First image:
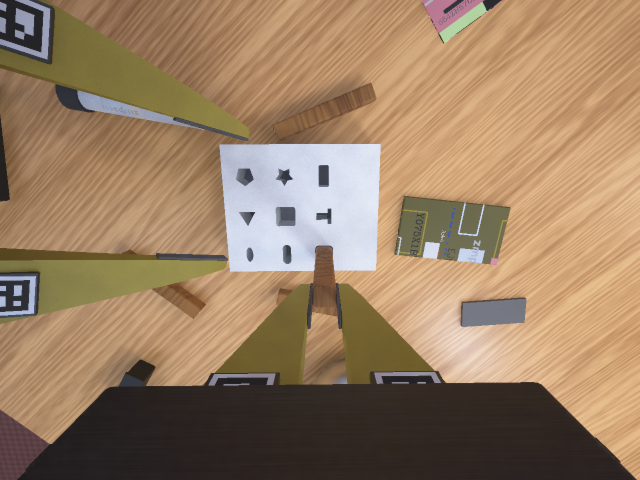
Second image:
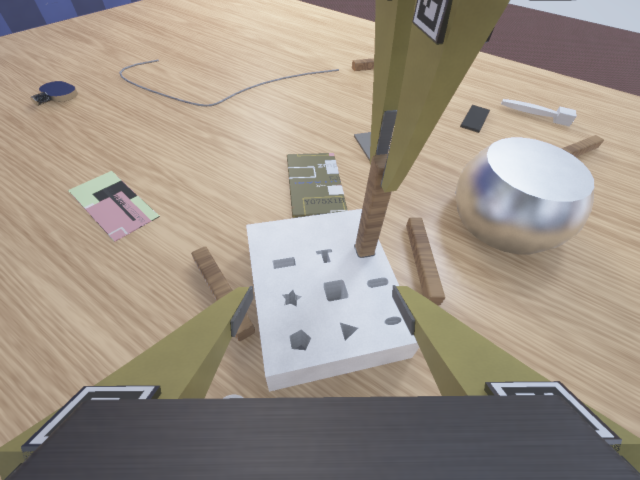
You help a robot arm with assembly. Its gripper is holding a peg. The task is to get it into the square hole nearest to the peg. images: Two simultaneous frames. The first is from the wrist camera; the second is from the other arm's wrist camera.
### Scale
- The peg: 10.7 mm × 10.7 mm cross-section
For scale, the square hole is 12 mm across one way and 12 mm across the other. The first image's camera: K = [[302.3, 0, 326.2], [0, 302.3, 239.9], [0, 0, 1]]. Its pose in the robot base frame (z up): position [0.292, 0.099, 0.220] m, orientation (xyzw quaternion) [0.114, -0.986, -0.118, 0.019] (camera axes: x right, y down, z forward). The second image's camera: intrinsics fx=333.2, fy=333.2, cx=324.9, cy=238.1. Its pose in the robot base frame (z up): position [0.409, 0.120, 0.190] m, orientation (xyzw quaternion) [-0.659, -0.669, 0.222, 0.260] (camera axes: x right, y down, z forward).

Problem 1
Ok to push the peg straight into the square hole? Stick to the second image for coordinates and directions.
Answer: Yes. It's lined up and straight, so guide it straight in.
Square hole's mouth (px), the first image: (324, 254)
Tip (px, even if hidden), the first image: (324, 254)
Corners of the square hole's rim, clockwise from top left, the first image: (315, 245), (333, 245), (333, 262), (315, 262)
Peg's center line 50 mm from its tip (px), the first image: (324, 281)
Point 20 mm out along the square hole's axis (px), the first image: (324, 263)
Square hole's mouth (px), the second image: (364, 249)
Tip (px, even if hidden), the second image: (364, 249)
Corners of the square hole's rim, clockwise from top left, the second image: (352, 244), (370, 241), (376, 255), (358, 258)
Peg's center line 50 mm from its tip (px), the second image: (378, 190)
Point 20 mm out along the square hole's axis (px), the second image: (369, 228)
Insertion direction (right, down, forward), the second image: [-0.05, 0.64, 0.77]
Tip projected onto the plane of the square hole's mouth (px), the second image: (364, 249)
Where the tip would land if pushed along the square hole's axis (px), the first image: (324, 254)
